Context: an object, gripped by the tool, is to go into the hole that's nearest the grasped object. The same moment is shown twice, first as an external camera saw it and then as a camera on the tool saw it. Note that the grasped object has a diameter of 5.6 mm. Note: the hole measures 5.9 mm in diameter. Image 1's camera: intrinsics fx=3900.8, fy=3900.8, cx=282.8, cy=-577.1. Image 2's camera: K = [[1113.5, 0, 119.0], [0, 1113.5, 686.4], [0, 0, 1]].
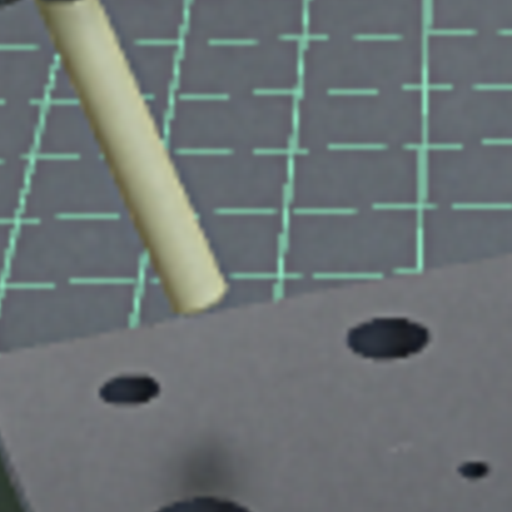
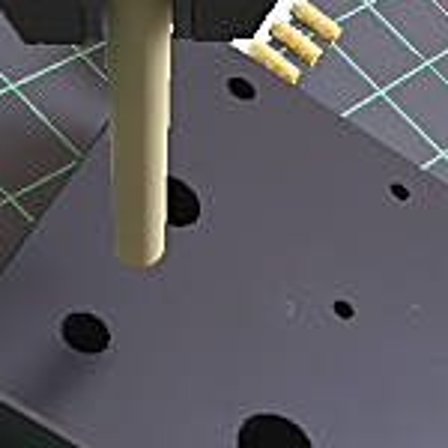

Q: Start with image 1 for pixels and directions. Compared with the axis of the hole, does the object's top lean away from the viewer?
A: Yes

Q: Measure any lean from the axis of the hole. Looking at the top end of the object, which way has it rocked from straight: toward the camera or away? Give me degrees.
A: Away from the camera, 10°

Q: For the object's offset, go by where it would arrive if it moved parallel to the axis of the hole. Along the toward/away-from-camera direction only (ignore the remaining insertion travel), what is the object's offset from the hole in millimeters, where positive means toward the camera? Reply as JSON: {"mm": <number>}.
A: {"mm": -0.9}

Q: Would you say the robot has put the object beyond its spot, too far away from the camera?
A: Yes

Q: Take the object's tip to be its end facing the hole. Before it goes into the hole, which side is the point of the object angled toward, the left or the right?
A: It's angled toward the right.

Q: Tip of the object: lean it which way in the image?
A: Left
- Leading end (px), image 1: (201, 304)
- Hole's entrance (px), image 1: (129, 390)
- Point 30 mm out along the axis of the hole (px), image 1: (107, 102)
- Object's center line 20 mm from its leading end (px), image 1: (118, 116)
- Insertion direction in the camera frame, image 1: [0.06, 0.96, 0.27]
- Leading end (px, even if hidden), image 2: (139, 248)
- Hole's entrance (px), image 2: (85, 332)
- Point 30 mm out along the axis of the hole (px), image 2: (180, 123)
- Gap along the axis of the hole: 7.9 mm
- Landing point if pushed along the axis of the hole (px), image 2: (117, 295)
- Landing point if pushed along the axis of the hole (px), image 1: (206, 378)

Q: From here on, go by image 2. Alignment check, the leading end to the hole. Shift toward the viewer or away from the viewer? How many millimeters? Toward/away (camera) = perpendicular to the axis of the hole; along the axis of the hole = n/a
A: Toward, 7.3 mm

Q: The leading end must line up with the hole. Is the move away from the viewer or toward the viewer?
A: Toward

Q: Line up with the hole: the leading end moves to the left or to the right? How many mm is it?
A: Left, 1.5 mm

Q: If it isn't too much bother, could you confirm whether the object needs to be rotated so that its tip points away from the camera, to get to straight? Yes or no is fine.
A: No
